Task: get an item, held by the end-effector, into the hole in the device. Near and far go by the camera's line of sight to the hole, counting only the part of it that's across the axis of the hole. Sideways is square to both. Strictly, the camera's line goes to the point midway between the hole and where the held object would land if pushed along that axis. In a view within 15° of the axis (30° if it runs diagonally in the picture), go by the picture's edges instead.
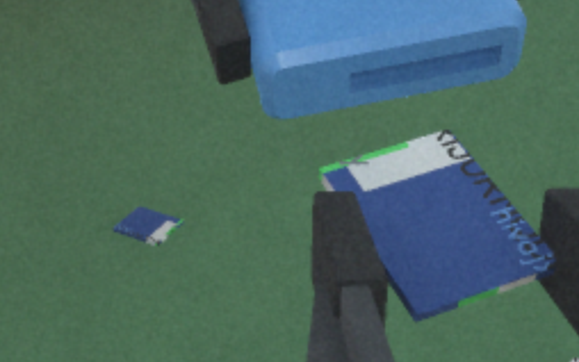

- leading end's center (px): (383, 152)
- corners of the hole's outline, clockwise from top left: (349, 73), (502, 44), (499, 64), (350, 93)
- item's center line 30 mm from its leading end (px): (482, 283)
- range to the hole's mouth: 16.3 cm
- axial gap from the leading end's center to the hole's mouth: 13.4 mm
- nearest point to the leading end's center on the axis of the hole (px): (449, 122)
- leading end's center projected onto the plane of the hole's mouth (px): (364, 98)
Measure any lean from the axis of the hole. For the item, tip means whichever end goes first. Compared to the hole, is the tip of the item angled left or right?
Left.
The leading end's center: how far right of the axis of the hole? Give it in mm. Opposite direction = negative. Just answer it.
-11.4
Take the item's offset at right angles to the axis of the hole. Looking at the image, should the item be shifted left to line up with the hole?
No
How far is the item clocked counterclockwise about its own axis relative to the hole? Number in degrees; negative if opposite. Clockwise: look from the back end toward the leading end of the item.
-6
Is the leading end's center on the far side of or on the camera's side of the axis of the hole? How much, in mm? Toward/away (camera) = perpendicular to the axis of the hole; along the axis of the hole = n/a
far side, 0.7 mm
